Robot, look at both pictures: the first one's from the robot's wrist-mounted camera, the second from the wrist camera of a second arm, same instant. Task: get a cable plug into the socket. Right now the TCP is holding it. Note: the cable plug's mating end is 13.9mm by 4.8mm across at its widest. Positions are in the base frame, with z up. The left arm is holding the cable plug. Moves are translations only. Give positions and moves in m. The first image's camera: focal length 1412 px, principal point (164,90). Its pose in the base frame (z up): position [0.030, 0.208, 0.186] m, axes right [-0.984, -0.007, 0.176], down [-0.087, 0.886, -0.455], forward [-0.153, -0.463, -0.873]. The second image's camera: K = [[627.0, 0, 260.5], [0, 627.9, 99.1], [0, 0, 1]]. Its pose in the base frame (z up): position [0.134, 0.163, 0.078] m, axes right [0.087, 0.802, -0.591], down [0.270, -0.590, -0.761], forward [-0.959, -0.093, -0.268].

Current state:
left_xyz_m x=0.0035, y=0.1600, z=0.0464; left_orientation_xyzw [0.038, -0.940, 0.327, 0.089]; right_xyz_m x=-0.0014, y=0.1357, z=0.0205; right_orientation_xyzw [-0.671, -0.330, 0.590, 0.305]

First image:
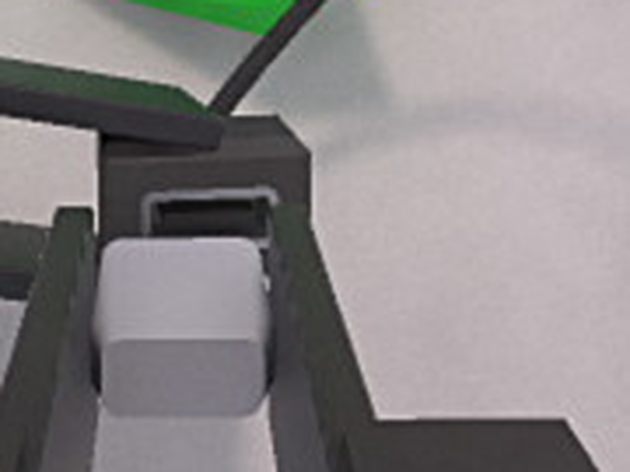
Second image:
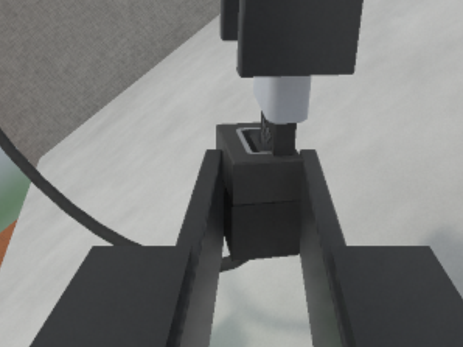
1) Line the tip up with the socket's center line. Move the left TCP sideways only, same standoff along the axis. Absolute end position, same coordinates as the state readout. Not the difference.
x=0.0003, y=0.1568, z=0.0490
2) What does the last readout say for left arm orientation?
[0.038, -0.940, 0.327, 0.089]
